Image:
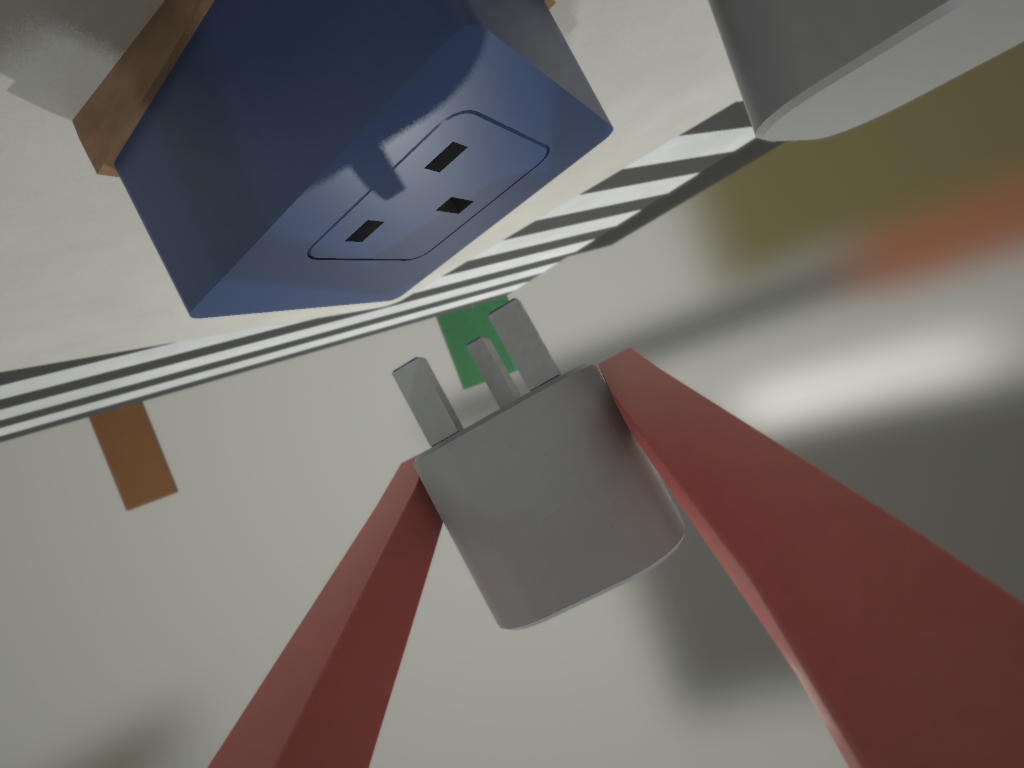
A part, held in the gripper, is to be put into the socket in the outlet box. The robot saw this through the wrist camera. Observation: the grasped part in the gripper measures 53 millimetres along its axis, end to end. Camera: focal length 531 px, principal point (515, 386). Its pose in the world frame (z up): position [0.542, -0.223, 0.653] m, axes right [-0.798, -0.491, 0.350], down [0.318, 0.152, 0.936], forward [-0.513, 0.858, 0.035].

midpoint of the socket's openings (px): (434, 202)
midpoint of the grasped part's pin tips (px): (468, 338)
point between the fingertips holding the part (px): (521, 426)
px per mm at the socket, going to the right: 5.2
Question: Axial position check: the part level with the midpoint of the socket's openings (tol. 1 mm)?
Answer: no
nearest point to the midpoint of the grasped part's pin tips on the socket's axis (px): (494, 316)
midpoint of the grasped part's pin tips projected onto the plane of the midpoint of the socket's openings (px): (413, 234)
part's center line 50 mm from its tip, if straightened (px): (579, 551)
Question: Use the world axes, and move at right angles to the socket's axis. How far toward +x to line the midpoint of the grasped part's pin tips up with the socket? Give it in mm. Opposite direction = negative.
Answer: -0.9
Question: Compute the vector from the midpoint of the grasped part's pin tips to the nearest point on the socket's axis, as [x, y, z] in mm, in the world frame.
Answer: [-0.9, -11.7, -1.5]
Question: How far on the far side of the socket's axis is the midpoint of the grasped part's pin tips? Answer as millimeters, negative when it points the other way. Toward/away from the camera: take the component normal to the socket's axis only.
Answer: 9.7
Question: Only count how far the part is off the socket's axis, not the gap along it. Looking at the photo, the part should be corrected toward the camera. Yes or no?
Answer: Yes
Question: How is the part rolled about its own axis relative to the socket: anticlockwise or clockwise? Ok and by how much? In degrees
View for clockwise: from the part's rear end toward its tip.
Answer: clockwise, 19 degrees
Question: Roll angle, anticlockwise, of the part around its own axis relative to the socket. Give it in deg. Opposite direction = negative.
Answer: -19
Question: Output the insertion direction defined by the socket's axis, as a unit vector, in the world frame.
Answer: [0.07, 0.13, -0.99]
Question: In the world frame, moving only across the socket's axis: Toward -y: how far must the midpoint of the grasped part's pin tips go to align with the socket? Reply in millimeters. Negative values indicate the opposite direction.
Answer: 11.7
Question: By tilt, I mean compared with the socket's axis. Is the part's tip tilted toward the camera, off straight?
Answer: No.
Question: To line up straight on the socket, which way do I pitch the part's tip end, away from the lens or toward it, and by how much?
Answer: Toward the lens, 2°
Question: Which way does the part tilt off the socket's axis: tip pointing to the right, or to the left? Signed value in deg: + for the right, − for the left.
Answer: -1
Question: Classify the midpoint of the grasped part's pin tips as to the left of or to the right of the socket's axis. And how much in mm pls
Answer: left, 6.8 mm
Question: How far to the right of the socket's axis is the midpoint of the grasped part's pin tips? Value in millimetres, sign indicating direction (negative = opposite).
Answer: -6.8
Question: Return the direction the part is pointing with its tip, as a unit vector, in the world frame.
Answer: [0.07, 0.17, -0.98]
